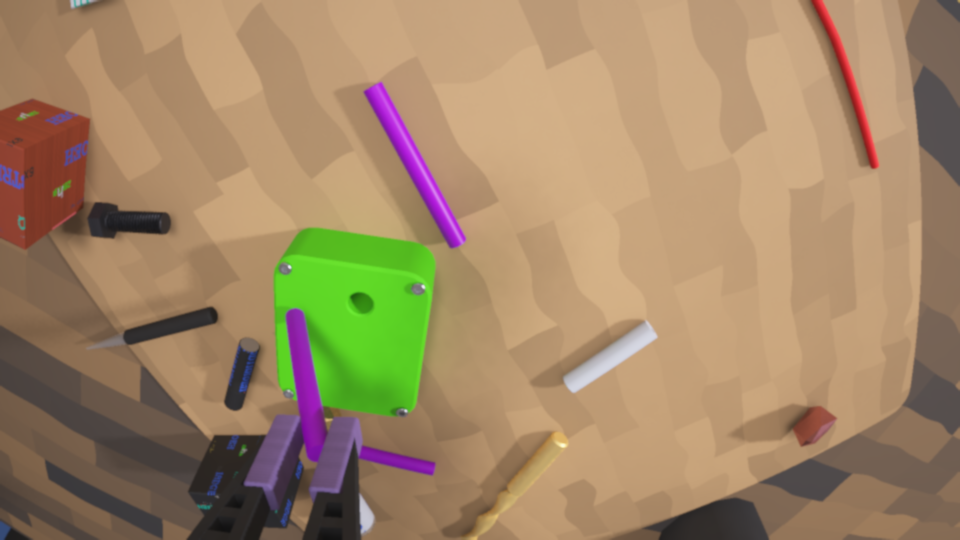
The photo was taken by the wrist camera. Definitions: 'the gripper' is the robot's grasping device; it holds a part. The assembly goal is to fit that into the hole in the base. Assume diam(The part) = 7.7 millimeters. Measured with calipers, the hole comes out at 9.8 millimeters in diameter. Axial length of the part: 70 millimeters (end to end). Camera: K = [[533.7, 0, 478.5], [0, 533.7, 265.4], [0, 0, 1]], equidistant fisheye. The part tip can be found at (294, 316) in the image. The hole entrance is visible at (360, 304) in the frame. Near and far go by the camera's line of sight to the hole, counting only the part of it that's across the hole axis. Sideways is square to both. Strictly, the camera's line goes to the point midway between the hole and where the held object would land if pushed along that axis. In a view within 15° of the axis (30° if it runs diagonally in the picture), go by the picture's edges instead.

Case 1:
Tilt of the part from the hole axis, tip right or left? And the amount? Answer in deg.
left, 20°
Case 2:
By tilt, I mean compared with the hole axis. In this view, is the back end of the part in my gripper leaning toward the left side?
No
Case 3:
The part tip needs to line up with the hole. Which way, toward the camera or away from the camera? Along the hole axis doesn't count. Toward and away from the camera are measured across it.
toward
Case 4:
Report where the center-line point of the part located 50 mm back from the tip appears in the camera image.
(310, 406)
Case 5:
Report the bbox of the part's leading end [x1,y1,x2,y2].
[285, 308, 304, 324]
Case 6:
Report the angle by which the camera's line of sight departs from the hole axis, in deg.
34°
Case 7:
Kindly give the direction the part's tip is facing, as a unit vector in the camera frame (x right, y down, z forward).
[-0.36, -0.49, 0.79]
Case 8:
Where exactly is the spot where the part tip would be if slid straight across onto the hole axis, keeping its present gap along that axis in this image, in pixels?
(358, 308)
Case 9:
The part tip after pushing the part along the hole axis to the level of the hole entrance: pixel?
(296, 312)
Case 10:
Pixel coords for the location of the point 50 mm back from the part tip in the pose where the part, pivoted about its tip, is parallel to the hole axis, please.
(254, 402)
